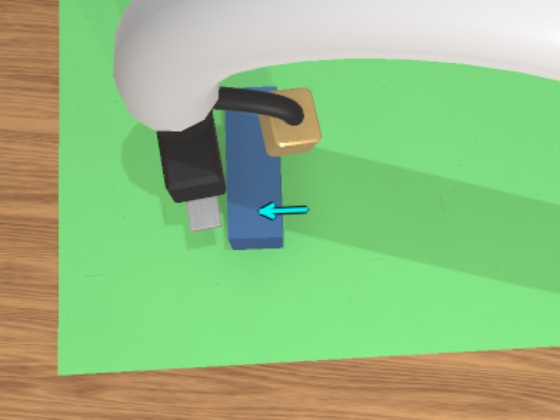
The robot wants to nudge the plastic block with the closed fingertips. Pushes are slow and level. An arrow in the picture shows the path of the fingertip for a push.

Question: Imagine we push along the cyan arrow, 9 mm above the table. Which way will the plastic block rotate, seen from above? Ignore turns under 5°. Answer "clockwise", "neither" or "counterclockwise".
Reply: clockwise

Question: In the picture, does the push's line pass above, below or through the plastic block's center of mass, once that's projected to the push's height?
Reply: Below it

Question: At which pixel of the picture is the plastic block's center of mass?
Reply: (254, 169)

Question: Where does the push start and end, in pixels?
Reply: From (305, 209) to (261, 211)
